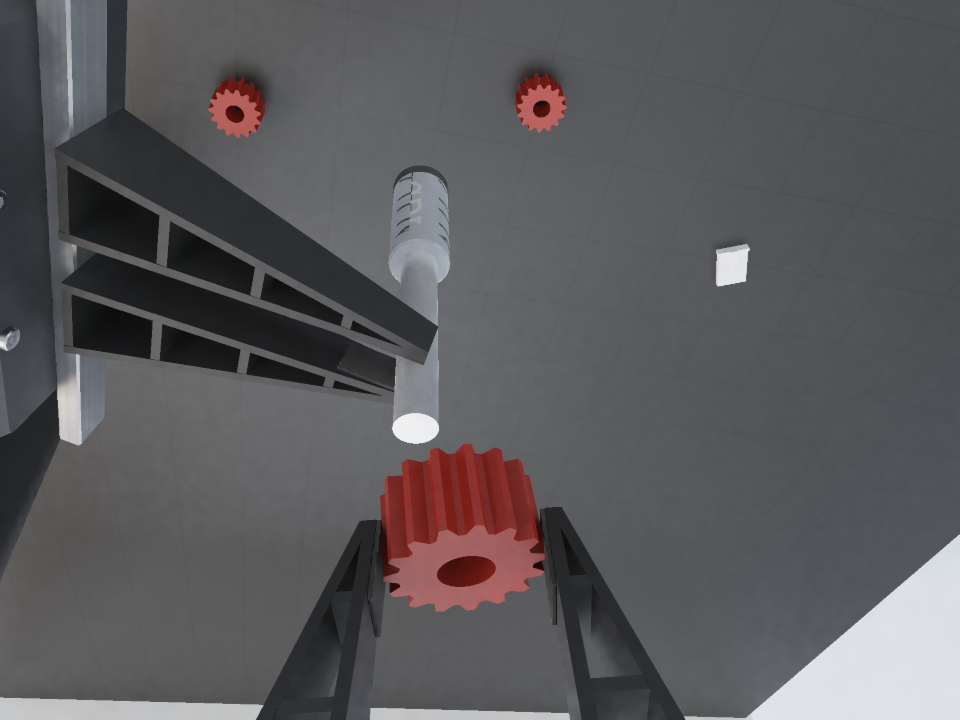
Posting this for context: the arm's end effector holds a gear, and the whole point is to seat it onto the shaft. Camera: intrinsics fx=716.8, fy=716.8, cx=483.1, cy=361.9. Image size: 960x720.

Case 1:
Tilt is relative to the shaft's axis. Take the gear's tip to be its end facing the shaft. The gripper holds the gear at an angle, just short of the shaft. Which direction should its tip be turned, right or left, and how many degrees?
Right, 5 degrees

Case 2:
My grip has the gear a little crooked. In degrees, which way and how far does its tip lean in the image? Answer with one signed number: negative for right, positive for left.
5°

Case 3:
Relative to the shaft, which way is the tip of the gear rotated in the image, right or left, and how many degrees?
Left, 5 degrees

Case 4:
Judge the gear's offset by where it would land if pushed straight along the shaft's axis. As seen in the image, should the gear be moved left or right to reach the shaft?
Left

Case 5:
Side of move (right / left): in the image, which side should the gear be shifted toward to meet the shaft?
Left
